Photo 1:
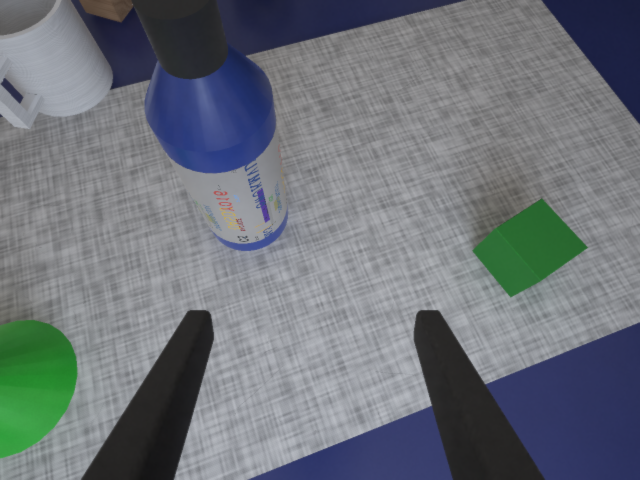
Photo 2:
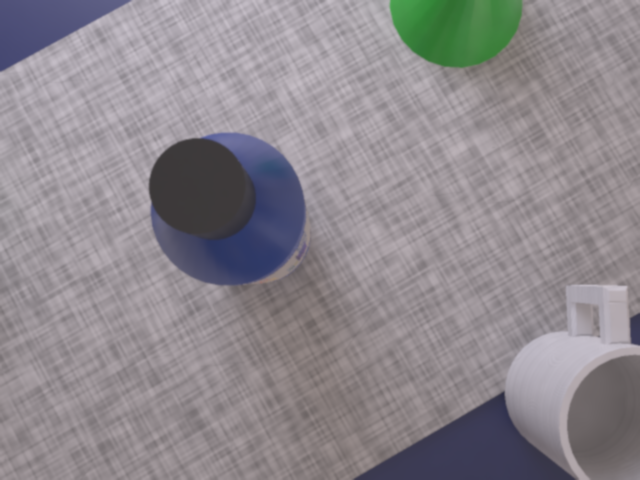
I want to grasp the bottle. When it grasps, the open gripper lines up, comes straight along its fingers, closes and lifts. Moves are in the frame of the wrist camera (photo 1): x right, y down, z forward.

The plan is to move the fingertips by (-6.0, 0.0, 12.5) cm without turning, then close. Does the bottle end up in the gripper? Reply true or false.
false

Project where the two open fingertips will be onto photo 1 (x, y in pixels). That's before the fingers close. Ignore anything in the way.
(168, 281) and (265, 281)
